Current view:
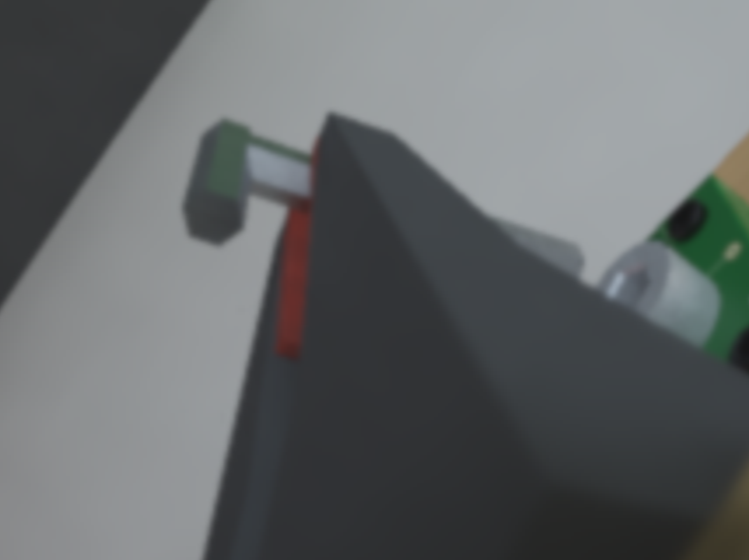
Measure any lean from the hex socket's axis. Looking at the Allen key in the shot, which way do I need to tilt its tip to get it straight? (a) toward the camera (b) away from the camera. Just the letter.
b
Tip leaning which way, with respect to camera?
Toward the camera.
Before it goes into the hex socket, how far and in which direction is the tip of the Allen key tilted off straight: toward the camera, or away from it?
5° toward the camera
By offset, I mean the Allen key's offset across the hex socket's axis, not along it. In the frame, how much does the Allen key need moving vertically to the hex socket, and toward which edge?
1.7 mm, toward the top edge
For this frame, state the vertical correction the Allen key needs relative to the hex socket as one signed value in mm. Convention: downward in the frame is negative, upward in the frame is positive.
+1.7 mm
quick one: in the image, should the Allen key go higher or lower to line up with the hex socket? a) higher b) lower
a
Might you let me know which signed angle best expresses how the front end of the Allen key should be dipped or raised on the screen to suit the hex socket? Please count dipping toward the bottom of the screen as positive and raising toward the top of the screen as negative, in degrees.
+16°
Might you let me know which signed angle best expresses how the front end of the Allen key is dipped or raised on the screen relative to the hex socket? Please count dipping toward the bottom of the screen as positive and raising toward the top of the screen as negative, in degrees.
-16°
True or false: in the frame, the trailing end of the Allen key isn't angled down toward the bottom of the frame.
False
